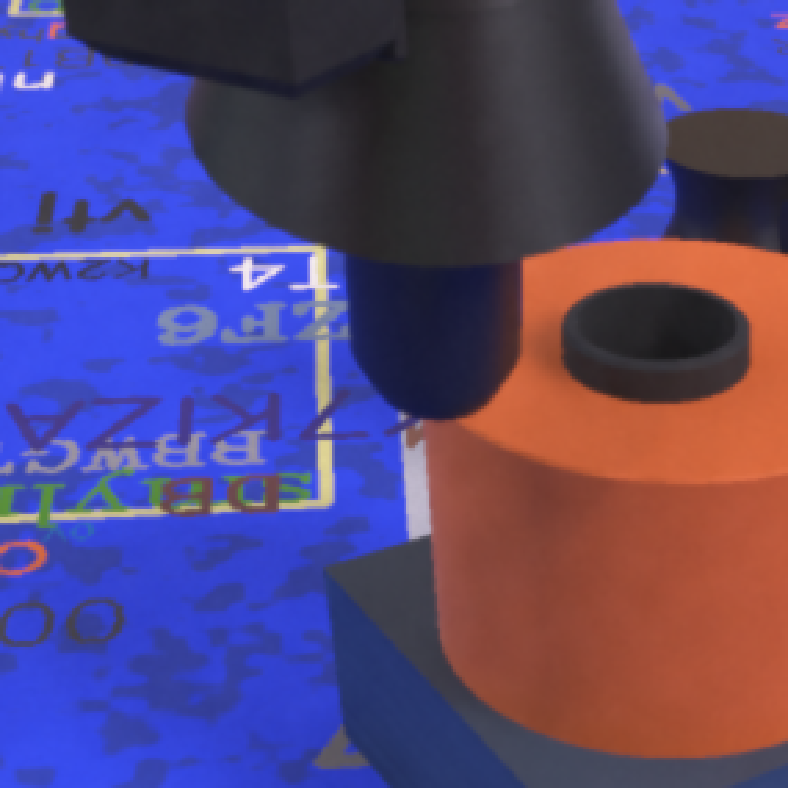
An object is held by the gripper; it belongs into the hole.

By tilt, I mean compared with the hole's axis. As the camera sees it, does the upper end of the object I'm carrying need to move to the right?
No

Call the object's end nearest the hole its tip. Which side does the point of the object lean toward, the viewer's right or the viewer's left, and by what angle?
The viewer's left, 3°

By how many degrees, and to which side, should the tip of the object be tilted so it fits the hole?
3° to the right

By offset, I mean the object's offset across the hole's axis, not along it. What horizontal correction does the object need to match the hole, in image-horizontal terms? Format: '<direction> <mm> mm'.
right 19.3 mm

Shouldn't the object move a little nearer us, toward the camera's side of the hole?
No

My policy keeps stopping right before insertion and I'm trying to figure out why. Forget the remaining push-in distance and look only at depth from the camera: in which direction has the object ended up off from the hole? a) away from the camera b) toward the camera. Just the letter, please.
b

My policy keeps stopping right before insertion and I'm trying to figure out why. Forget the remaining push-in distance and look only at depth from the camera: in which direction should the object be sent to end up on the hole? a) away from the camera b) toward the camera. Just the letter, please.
a

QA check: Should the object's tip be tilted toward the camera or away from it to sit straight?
The tip should be tilted 11° toward the camera.
